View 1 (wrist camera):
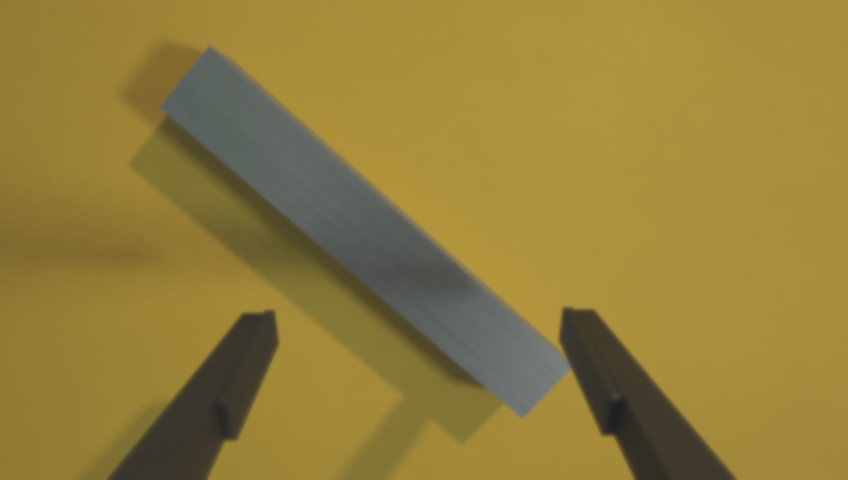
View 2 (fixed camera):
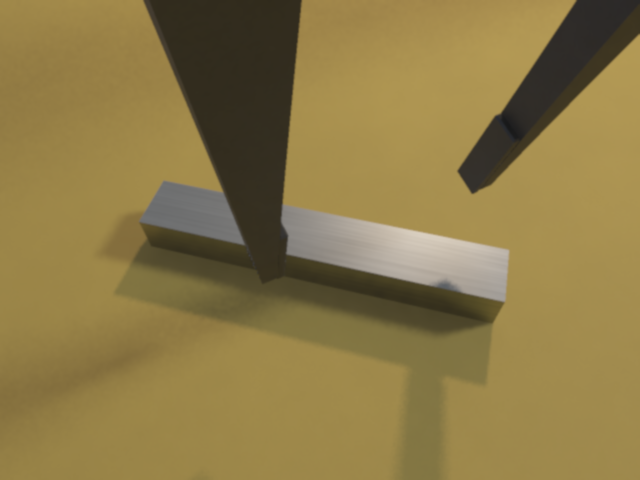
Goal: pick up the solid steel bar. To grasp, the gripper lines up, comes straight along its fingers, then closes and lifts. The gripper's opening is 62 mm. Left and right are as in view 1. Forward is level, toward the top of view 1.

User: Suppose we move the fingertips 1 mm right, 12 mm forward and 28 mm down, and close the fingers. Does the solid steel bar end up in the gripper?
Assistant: Yes.
